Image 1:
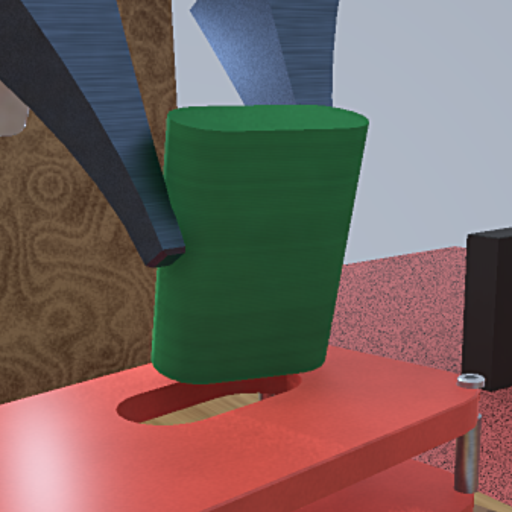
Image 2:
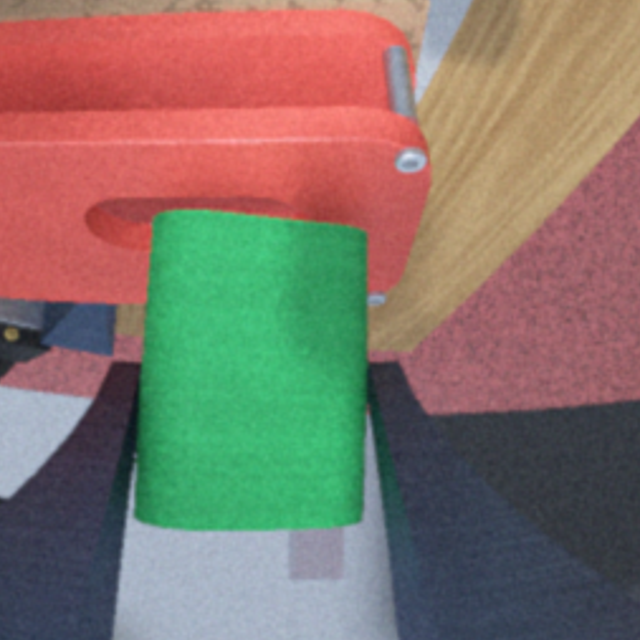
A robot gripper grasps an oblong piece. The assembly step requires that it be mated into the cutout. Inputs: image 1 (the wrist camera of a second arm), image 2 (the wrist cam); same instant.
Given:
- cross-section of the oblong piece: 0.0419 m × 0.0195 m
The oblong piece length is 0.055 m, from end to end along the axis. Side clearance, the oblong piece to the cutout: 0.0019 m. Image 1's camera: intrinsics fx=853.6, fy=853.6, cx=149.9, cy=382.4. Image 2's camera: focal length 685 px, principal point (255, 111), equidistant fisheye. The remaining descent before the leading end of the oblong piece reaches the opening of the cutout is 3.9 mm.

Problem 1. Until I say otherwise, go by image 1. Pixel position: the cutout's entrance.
(211, 392)
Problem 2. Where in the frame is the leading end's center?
(239, 357)
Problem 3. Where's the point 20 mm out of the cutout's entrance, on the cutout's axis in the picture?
(207, 302)
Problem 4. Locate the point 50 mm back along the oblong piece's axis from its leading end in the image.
(266, 140)
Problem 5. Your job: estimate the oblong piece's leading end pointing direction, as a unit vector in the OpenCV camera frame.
[-0.06, 0.86, 0.51]
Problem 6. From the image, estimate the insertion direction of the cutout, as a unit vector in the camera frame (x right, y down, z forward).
[0.07, 0.95, 0.30]
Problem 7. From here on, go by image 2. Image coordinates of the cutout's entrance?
(195, 226)
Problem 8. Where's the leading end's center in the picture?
(262, 229)
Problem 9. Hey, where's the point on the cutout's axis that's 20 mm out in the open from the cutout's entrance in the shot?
(189, 319)
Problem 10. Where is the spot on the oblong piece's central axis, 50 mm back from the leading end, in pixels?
(251, 496)
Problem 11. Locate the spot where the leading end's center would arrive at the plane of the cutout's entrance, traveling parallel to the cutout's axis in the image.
(263, 211)
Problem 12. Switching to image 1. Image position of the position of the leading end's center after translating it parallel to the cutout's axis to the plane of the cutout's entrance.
(240, 373)
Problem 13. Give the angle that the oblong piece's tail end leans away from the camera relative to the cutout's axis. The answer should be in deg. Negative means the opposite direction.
-13
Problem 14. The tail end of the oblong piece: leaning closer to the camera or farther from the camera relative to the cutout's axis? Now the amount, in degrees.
closer, 13°
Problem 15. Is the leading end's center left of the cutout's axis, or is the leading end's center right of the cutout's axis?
right
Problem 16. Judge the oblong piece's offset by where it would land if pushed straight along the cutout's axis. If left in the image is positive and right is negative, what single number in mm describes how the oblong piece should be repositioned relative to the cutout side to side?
+7 mm
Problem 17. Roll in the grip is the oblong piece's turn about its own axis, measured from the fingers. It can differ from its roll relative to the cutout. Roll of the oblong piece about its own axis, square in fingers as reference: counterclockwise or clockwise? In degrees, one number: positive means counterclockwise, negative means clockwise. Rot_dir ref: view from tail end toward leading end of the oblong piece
-16
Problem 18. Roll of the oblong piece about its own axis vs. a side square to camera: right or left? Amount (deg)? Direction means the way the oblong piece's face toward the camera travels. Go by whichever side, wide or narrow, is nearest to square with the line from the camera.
right, 26°
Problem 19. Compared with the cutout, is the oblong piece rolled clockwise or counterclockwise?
clockwise
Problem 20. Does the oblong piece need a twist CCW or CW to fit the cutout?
It needs a 19° twist CCW.
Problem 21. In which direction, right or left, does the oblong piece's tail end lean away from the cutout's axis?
right
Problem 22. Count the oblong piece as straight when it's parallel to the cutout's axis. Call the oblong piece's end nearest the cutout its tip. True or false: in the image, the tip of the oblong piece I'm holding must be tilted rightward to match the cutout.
True
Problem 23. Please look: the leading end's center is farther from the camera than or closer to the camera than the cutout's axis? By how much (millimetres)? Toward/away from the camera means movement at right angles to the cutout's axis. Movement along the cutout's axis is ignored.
farther, 13 mm
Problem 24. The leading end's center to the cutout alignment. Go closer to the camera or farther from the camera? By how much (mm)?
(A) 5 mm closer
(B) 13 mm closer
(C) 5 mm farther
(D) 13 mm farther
B
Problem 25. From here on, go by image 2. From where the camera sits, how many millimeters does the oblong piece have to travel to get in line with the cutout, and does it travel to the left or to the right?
13 mm, to the left
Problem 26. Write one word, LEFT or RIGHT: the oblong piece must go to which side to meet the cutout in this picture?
LEFT
